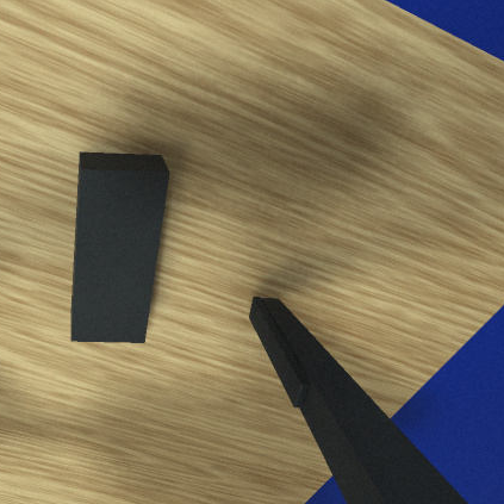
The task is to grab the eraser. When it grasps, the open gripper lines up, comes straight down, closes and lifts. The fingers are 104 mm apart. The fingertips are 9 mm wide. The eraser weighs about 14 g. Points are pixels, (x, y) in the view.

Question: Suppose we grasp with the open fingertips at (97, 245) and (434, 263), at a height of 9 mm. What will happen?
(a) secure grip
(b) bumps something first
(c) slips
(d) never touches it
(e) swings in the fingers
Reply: b
